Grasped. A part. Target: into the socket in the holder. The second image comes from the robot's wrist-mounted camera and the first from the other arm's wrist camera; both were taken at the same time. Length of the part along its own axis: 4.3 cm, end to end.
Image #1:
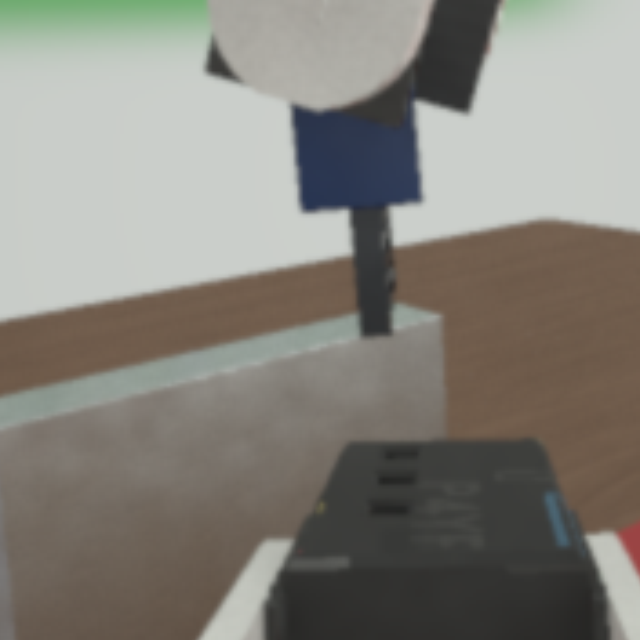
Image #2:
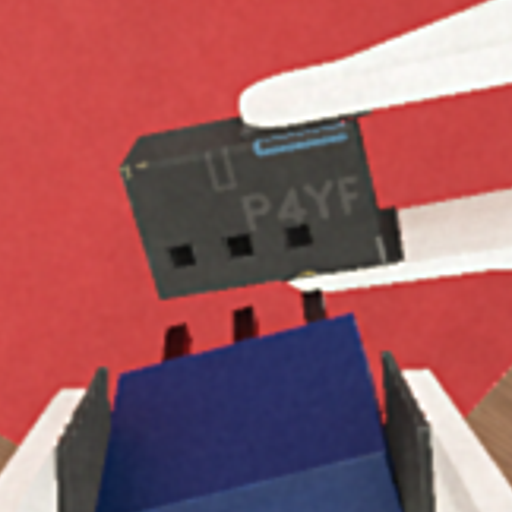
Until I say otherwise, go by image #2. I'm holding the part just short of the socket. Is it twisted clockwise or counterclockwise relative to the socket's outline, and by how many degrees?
Counterclockwise, 2 degrees.
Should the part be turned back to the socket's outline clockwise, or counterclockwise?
clockwise
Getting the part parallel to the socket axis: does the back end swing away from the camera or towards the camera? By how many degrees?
0°
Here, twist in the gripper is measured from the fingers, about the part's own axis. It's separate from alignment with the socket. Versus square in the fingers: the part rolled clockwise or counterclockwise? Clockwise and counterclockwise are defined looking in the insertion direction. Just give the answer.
counterclockwise
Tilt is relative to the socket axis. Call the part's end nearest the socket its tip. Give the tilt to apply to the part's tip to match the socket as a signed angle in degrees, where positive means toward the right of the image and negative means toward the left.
+7°
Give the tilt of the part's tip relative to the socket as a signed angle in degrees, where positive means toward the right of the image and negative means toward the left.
-7°
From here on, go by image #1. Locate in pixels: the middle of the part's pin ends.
(380, 309)
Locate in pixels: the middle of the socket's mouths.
(395, 477)
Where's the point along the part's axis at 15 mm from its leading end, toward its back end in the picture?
(370, 192)
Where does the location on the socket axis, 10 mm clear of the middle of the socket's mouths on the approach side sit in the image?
(393, 399)
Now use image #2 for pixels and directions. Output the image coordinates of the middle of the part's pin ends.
(245, 315)
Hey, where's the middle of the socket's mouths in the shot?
(239, 248)
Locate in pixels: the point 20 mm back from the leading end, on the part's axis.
(247, 398)
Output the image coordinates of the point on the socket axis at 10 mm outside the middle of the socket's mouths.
(233, 275)
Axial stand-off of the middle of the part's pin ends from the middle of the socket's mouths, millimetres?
22 mm
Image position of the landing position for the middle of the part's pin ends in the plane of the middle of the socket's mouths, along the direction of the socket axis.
(258, 250)
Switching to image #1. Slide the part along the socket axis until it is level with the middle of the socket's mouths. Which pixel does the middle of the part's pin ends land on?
(384, 485)
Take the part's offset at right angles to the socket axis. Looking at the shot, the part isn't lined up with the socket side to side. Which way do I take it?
Right
